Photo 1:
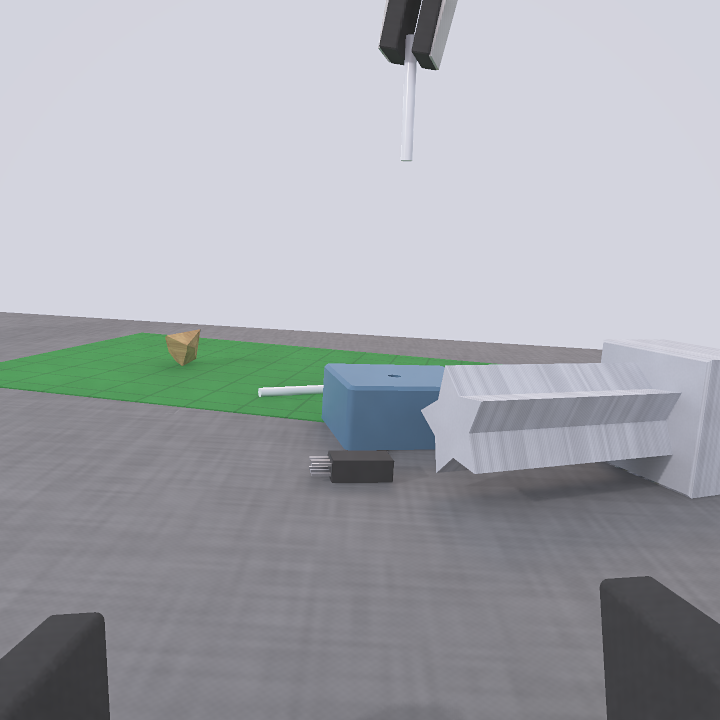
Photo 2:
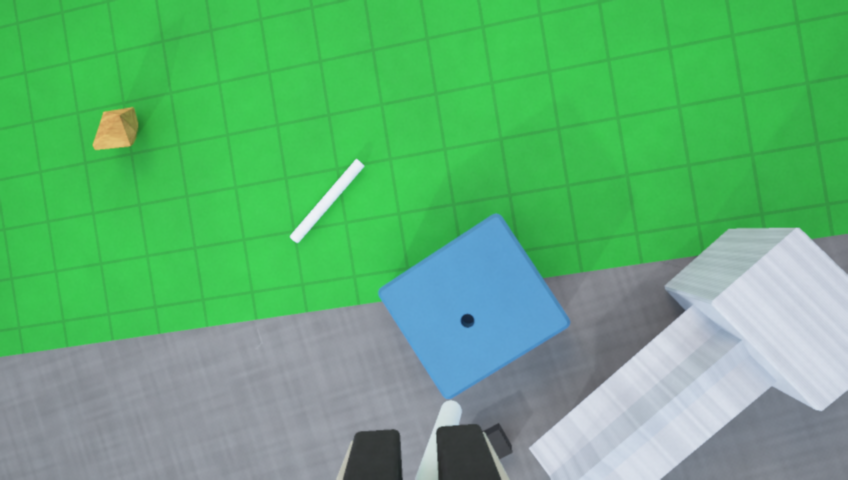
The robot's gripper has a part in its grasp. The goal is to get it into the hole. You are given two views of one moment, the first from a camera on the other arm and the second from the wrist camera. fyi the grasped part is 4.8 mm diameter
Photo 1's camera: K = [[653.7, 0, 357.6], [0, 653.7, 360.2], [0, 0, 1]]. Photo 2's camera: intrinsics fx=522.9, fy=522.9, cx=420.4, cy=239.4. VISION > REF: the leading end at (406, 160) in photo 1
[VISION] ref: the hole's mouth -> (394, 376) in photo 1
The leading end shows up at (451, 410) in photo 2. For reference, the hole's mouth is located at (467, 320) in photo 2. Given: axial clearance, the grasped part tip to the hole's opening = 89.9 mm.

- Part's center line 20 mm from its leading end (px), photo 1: (408, 109)
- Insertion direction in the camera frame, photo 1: [-0.06, 0.99, 0.16]
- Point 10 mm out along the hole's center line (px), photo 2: (466, 325)
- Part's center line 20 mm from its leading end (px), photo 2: (440, 445)
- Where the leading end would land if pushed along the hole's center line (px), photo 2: (467, 335)
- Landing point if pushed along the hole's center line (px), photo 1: (391, 378)
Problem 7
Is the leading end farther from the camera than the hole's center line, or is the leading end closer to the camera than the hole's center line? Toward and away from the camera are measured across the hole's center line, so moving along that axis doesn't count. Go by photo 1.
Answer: Closer
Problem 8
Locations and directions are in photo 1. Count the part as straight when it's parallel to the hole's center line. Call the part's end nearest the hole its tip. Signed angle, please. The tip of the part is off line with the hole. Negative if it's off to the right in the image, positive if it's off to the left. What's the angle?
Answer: -1.7°
